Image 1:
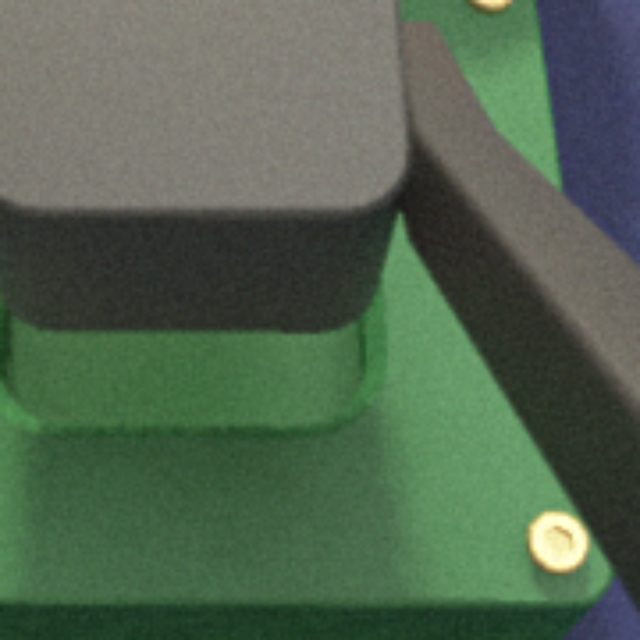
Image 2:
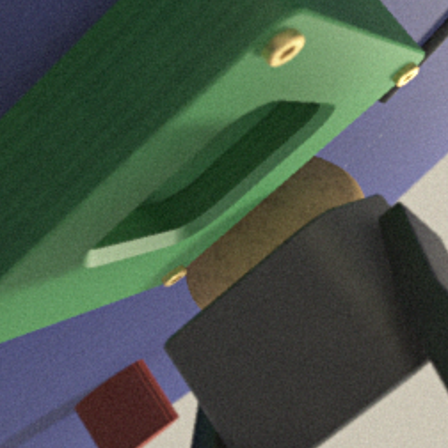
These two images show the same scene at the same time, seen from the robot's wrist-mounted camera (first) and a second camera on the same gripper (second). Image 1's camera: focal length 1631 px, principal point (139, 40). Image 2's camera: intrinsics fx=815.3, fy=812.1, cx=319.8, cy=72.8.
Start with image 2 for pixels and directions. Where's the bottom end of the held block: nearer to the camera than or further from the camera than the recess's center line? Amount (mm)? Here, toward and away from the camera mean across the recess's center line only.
Further, 1.0 mm
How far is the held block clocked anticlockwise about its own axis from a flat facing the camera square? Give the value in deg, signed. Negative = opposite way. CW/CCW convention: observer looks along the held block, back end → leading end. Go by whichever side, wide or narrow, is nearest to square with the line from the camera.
24
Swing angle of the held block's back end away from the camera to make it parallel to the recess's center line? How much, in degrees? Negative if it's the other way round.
0
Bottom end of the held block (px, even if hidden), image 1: (186, 161)
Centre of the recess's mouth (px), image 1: (181, 244)
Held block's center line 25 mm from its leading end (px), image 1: (189, 22)
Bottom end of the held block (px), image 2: (278, 264)
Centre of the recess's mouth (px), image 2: (219, 181)
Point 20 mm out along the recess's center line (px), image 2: (289, 277)
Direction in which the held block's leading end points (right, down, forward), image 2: [-0.60, -0.76, 0.26]
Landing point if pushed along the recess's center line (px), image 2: (219, 182)
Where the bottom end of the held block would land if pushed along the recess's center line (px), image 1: (186, 237)
